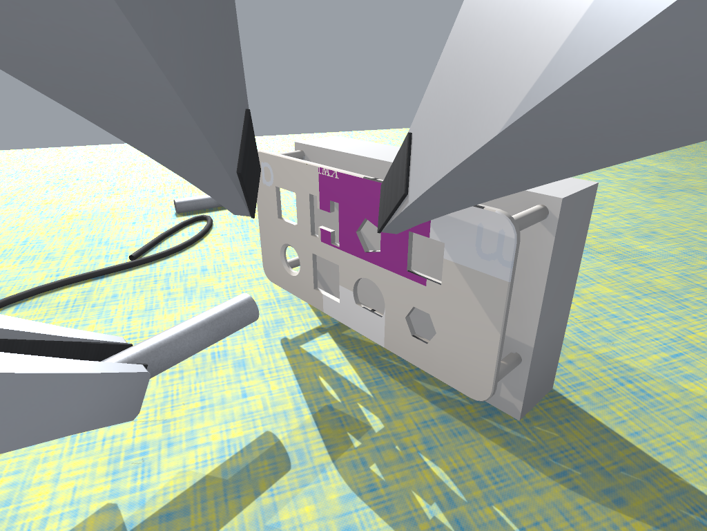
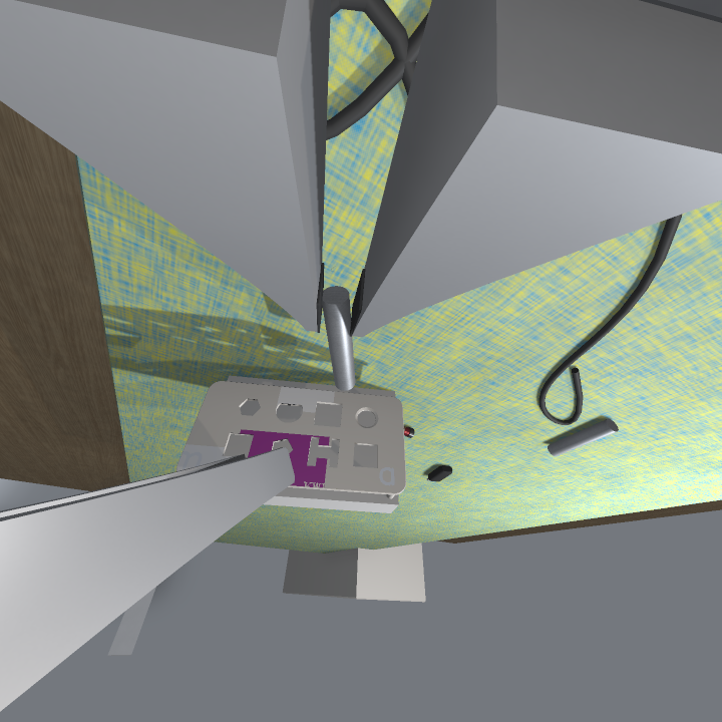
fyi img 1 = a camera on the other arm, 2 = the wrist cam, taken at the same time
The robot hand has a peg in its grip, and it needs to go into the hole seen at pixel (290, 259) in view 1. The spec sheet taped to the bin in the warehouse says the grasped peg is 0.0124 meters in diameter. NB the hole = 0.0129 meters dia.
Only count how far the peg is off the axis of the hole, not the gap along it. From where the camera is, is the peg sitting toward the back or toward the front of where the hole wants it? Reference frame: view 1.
front
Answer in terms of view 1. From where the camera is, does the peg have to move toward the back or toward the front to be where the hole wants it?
back
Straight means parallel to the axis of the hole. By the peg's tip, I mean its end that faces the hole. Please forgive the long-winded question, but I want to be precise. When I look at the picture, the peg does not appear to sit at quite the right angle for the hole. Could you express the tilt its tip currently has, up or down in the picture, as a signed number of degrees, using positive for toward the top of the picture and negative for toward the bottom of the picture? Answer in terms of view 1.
+5°
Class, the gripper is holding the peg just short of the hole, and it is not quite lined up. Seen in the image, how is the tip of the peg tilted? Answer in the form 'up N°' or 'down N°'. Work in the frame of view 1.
up 5°
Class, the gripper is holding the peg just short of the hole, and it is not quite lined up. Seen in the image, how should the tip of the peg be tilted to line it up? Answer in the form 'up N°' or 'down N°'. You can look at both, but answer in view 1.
down 5°
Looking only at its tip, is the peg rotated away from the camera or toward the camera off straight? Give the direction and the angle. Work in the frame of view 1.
Away from the camera, 6°
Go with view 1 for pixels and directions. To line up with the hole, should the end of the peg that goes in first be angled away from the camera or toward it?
toward
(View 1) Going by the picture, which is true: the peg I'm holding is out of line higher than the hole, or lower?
lower
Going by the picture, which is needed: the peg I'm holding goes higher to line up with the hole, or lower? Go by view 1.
higher
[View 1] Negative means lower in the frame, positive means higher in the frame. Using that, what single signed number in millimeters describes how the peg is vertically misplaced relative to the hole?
-13.1 mm
